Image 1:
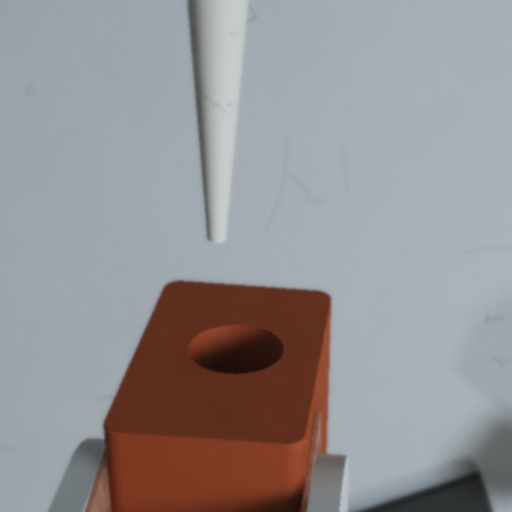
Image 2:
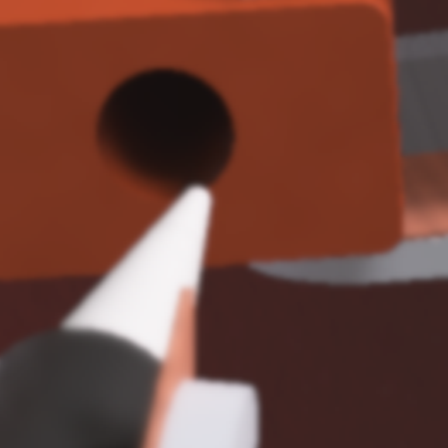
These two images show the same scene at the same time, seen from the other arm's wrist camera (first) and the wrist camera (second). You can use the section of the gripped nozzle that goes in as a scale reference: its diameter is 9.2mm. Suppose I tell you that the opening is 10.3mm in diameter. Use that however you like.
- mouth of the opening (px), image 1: x=236, y=348
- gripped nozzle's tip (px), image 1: x=216, y=239
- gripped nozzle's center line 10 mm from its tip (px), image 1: x=217, y=141
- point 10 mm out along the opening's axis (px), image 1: x=234, y=265
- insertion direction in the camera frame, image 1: [-0.08, 0.83, 0.55]
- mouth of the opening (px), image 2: x=165, y=134
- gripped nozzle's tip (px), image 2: x=196, y=200
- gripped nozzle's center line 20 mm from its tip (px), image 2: x=156, y=283
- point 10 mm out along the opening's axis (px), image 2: x=155, y=170
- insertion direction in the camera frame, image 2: [-0.07, -0.28, 0.96]
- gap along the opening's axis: 14.4 mm
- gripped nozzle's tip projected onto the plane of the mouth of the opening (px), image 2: x=208, y=147
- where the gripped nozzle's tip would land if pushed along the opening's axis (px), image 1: x=220, y=362
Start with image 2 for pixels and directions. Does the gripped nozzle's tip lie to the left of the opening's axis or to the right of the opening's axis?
right
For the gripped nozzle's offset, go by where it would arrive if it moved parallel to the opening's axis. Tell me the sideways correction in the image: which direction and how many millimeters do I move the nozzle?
Left, 3.3 mm
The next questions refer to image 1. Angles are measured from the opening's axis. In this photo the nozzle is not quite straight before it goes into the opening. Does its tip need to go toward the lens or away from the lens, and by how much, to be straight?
Away from the lens, 3°
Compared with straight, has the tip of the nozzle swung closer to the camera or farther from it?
closer
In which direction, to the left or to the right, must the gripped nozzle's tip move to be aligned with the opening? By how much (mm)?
1.7 mm right
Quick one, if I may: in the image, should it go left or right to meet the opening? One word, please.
right
